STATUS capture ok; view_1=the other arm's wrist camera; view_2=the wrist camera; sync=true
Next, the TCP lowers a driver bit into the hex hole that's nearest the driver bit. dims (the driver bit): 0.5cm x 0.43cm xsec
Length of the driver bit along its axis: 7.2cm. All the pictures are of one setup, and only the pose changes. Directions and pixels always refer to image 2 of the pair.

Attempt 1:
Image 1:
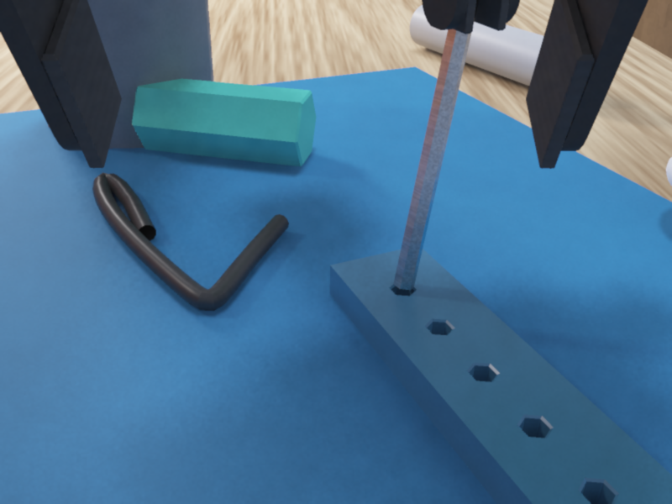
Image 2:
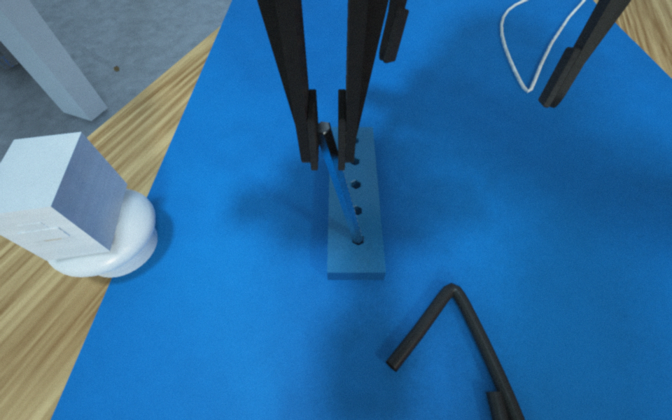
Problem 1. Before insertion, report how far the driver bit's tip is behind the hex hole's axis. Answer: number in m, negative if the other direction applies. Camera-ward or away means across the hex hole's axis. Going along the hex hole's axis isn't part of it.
-0.0001
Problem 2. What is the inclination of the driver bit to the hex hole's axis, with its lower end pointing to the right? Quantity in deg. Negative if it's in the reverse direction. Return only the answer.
10
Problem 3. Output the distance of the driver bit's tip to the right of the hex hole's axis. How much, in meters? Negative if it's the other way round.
-0.0001
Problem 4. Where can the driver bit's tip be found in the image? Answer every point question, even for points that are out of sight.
(357, 238)

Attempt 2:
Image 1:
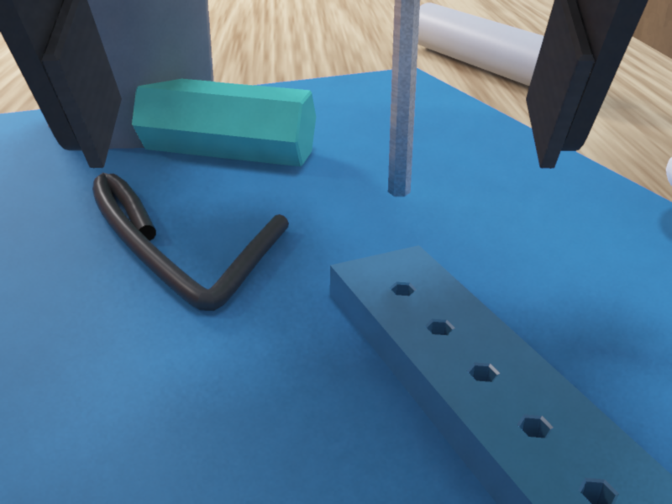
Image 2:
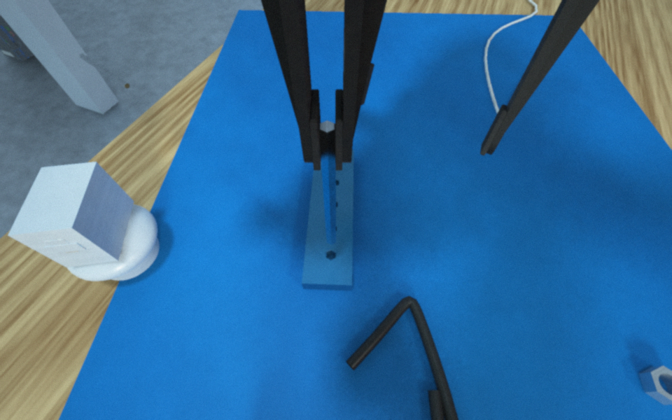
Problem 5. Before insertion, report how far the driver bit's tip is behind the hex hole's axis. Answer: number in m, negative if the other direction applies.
-0.0036
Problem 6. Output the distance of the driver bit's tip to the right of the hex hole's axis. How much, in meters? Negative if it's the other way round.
0.0005
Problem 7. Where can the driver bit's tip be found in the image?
(331, 240)
